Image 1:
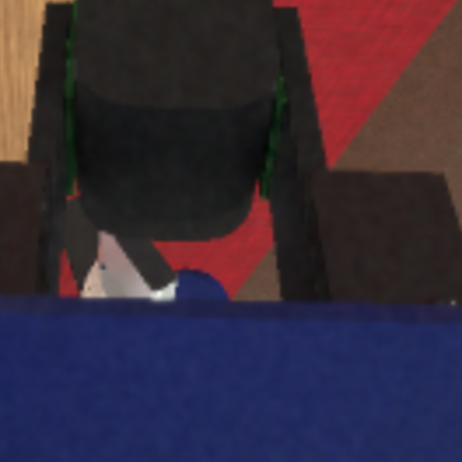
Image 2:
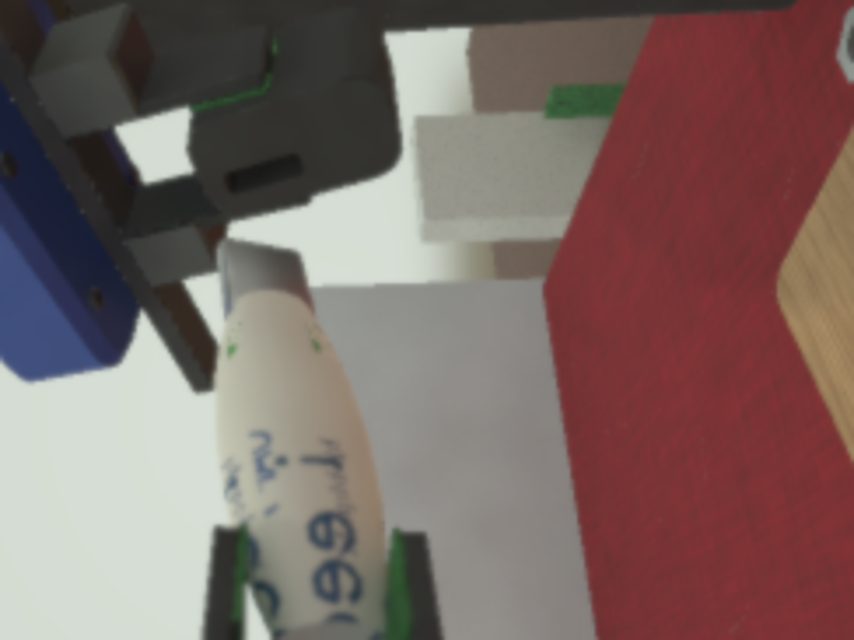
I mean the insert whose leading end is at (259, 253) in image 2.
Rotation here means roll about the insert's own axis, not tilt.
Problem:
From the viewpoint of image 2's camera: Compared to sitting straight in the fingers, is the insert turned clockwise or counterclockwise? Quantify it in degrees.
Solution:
Clockwise, 16 deg
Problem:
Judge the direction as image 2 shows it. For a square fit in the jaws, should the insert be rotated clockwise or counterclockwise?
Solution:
Counterclockwise
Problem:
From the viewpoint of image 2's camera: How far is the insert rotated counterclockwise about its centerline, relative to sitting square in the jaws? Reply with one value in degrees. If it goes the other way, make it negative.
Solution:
-16
